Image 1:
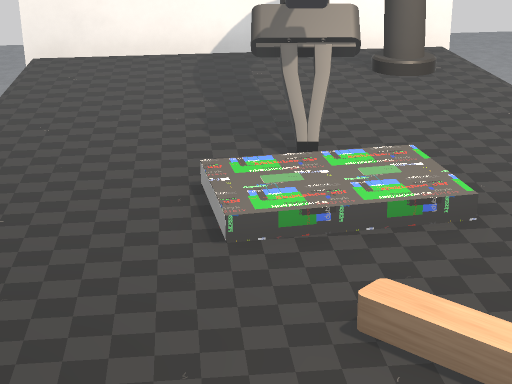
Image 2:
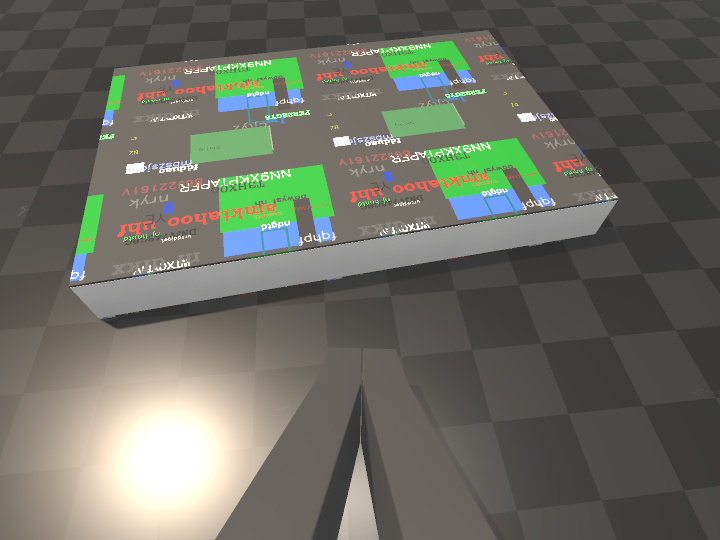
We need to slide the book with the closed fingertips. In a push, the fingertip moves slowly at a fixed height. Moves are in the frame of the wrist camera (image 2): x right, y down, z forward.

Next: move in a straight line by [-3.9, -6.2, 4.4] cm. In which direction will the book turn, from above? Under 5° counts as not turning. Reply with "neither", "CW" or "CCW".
CW

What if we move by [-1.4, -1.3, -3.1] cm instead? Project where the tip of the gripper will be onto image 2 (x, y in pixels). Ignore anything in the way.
[302, 349]

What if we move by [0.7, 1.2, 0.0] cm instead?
[384, 414]

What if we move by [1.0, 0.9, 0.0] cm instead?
[395, 405]
